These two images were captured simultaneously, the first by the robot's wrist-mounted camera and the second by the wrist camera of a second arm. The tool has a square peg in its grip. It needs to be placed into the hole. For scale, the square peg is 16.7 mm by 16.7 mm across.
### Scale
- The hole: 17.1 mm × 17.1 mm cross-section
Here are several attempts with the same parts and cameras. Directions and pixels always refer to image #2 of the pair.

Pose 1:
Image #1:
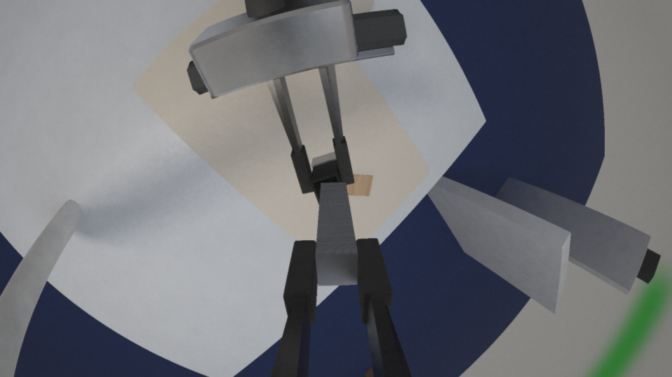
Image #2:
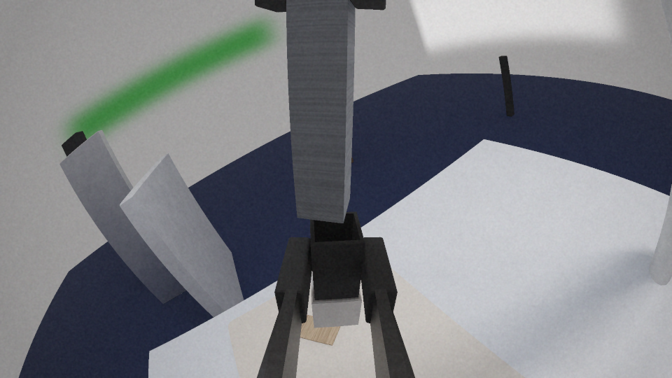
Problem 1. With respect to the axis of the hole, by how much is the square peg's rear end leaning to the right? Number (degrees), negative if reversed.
0

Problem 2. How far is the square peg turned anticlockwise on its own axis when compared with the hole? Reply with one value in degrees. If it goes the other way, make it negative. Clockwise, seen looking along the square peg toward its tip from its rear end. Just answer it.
-16
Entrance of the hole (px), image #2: [335, 226]
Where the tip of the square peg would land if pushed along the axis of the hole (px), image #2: [325, 226]

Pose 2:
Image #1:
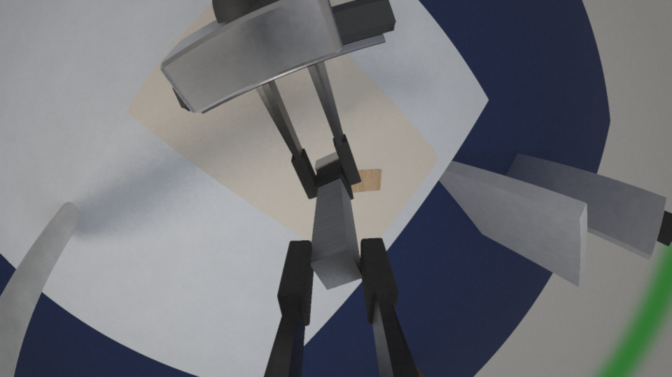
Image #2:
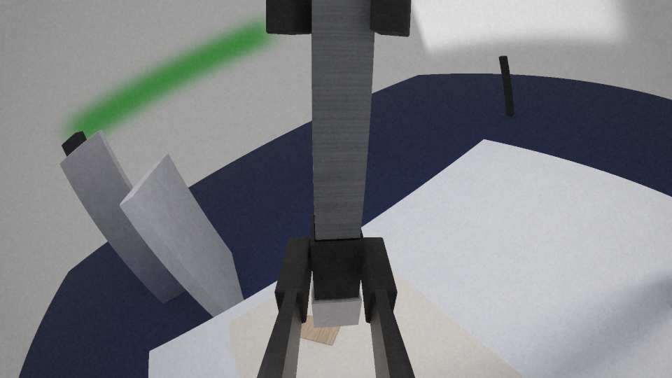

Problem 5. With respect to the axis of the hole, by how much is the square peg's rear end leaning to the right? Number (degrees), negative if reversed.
0

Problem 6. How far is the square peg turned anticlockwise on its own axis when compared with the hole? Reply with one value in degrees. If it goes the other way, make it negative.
0
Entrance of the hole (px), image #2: [335, 226]
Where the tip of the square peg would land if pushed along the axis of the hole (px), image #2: [335, 226]

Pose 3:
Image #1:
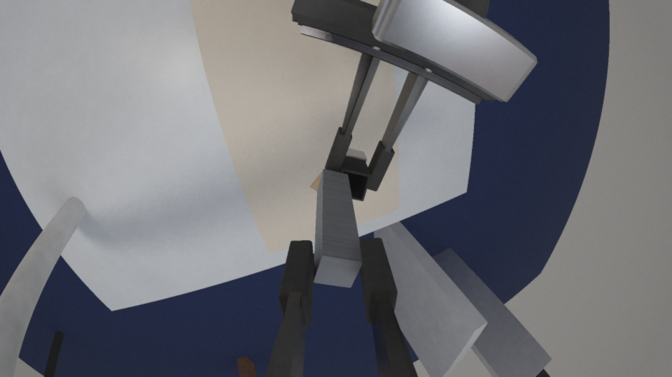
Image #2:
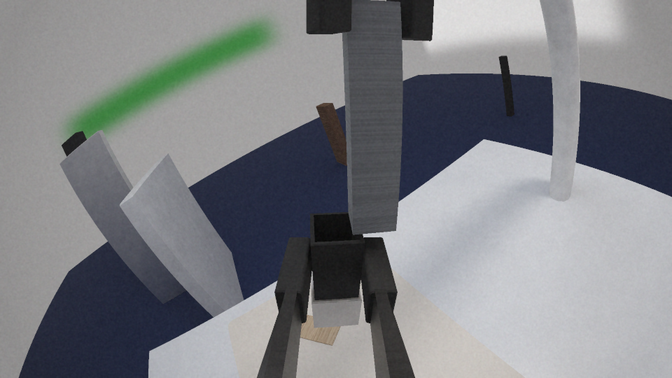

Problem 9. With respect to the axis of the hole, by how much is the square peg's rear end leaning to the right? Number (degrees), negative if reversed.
-4

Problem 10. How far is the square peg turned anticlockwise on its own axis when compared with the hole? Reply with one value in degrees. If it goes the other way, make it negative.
-2
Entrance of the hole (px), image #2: [335, 226]
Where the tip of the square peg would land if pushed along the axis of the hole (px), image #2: [370, 224]

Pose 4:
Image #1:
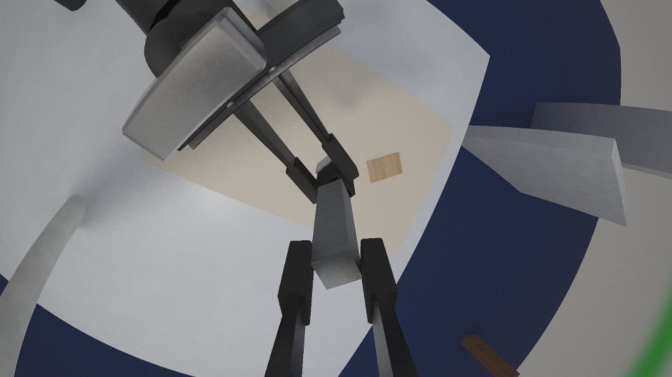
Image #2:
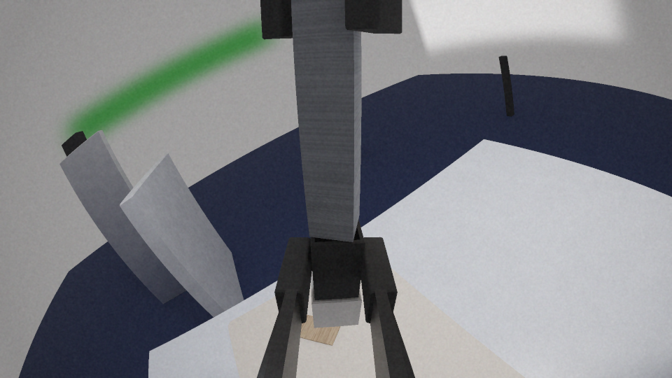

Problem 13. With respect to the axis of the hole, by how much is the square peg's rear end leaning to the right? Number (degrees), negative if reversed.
-2

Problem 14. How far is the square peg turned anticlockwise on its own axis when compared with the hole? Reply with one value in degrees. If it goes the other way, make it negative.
-17
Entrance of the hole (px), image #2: [335, 226]
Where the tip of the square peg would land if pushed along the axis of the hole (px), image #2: [335, 226]
